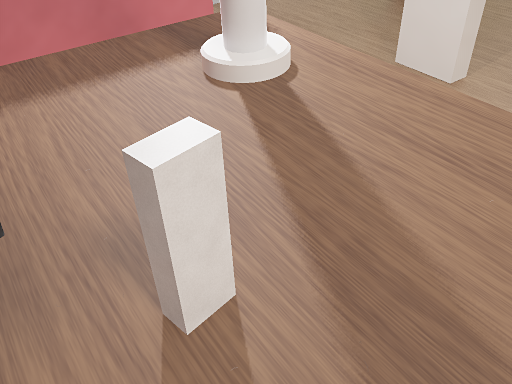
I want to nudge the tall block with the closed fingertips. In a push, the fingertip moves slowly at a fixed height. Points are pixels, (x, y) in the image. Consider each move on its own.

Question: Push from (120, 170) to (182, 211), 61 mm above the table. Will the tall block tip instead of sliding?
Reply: Yes.

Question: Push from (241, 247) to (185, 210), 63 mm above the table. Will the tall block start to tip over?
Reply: Yes.
